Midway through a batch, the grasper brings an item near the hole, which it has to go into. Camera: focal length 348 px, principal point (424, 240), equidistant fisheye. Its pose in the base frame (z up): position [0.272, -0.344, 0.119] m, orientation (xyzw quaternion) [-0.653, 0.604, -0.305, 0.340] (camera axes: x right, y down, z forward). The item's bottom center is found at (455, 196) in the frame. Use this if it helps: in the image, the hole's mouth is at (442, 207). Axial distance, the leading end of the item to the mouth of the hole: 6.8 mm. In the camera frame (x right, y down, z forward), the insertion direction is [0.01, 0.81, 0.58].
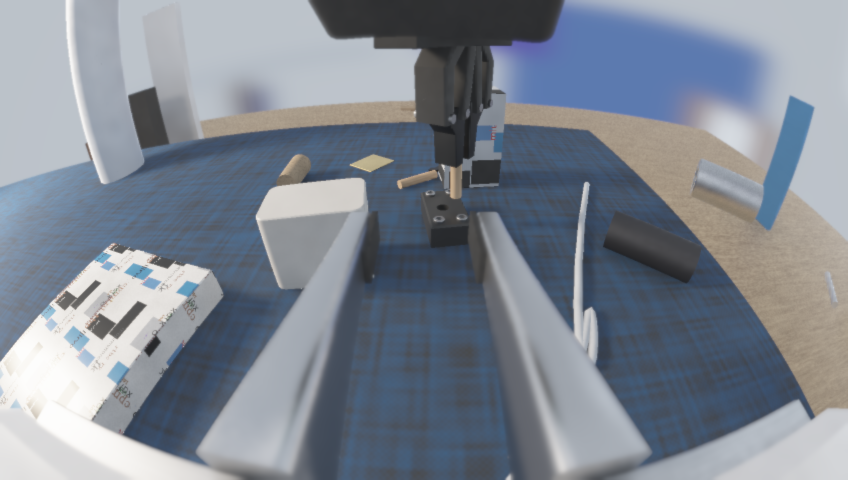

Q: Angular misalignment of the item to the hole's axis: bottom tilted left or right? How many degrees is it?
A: right, 1°

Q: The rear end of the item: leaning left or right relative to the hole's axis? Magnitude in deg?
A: left, 1°

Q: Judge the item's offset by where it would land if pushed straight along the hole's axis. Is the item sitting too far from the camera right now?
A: Yes

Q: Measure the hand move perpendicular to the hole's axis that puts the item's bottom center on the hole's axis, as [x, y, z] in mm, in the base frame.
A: [-2.4, 7.6, 0.0]

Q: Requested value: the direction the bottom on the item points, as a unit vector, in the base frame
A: [0.04, -0.02, -1.00]

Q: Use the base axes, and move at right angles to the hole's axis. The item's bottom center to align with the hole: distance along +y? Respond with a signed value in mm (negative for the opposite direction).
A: 7.6

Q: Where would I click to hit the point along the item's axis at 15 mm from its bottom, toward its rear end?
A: (456, 173)

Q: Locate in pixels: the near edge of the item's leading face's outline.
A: (455, 198)

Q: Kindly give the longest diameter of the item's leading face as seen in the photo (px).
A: 11 px

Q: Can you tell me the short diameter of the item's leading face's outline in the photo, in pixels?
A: 6 px

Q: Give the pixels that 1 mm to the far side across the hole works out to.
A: 0.8

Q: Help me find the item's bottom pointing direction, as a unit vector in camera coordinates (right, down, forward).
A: [0.04, 0.79, 0.61]

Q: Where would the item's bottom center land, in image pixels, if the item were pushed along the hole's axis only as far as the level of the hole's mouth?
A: (455, 205)

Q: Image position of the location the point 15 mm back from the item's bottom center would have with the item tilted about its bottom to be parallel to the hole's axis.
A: (456, 173)
